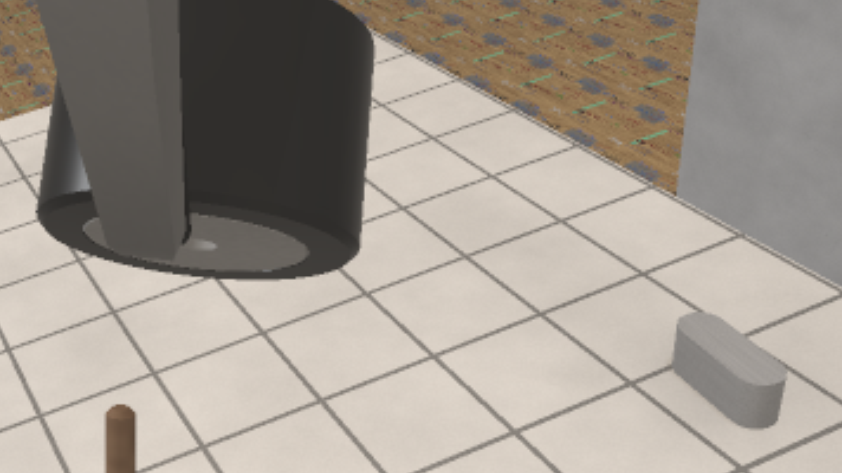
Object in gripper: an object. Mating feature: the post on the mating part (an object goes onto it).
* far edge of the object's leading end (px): (182, 276)
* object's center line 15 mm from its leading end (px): (210, 101)
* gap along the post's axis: 18.1 mm
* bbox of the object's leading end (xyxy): [35, 196, 357, 281]
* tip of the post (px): (120, 407)
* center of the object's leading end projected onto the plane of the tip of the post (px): (191, 419)
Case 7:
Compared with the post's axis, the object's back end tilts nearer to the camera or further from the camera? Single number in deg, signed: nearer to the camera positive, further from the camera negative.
-25.6
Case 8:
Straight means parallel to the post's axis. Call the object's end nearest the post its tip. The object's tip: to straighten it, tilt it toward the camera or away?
Away, by 25.6°.
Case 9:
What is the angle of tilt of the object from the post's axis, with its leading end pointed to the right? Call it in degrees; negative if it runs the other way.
-5.9
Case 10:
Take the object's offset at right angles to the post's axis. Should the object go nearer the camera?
No
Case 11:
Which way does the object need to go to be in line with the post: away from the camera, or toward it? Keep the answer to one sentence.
It needs to go away from the camera.
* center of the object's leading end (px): (194, 244)
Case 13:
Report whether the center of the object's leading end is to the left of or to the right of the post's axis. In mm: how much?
7.3 mm right
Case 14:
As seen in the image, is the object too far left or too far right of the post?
Too far right
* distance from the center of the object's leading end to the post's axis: 7.9 mm
